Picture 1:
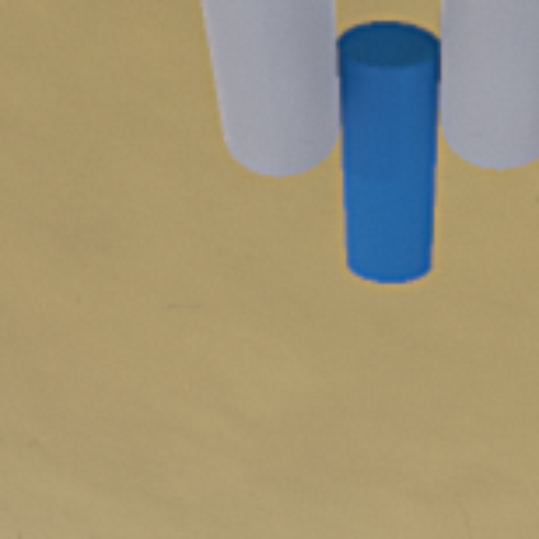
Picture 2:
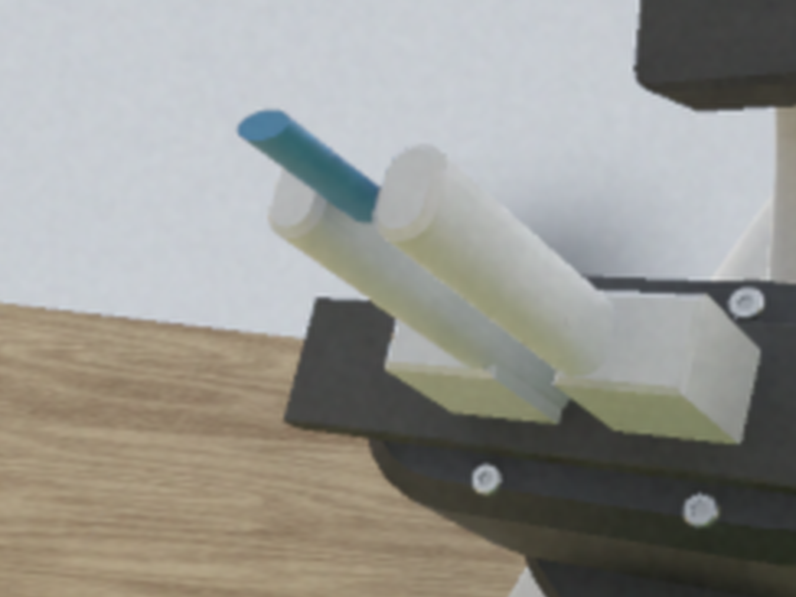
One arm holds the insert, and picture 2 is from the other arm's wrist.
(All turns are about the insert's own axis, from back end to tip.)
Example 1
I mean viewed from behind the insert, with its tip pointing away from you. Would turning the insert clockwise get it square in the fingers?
no
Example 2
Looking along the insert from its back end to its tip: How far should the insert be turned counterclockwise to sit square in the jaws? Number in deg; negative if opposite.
+5
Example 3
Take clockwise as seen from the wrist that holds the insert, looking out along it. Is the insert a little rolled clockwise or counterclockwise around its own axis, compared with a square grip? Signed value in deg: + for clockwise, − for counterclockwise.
+5
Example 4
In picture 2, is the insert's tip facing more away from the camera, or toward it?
toward
